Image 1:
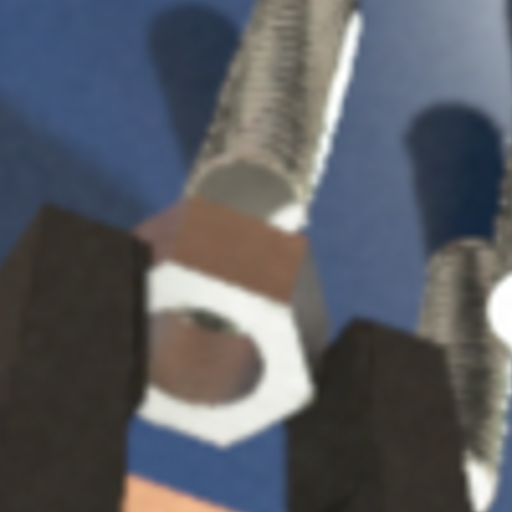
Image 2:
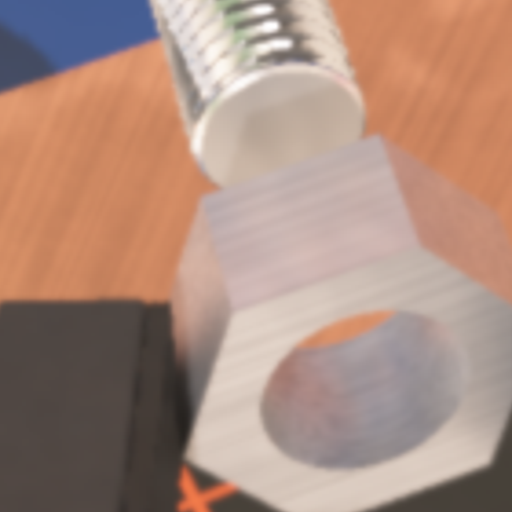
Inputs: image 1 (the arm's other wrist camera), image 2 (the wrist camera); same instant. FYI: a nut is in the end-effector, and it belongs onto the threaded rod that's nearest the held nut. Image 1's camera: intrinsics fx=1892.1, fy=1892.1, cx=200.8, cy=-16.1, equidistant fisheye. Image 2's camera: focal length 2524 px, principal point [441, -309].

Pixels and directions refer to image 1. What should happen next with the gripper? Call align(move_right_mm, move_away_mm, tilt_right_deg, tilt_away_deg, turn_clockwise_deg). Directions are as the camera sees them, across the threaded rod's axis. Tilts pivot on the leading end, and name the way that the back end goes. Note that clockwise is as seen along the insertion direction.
align(0.1, 0.2, 0, 0, 0)
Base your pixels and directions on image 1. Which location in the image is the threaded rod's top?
[247, 203]
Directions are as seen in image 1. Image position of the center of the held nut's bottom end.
[220, 284]
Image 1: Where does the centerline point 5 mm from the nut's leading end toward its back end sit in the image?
[206, 327]
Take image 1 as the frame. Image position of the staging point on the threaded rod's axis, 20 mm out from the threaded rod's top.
[195, 368]
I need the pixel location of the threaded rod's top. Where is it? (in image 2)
[282, 136]
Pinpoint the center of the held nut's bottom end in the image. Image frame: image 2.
[327, 270]
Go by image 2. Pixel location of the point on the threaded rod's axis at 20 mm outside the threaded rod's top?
[367, 406]
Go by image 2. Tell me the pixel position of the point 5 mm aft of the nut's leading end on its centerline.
[349, 340]
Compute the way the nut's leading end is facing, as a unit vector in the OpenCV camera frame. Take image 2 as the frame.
[-0.26, -0.50, 0.83]
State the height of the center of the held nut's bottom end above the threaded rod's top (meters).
0.0105 m
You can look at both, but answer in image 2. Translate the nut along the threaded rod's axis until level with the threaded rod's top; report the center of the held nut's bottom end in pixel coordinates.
[284, 138]
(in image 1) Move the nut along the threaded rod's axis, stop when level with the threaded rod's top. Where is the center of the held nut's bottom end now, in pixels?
[247, 201]
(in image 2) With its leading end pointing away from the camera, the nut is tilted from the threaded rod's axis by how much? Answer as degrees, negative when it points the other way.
0
